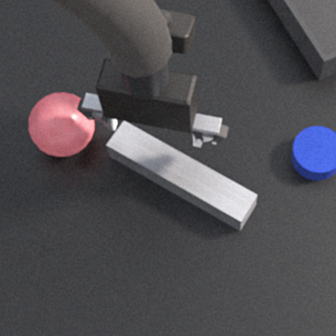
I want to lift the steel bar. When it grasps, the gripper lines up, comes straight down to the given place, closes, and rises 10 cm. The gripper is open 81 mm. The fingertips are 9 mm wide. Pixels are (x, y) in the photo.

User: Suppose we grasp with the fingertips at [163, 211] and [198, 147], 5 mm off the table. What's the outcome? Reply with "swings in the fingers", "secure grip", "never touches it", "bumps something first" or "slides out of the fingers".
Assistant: secure grip
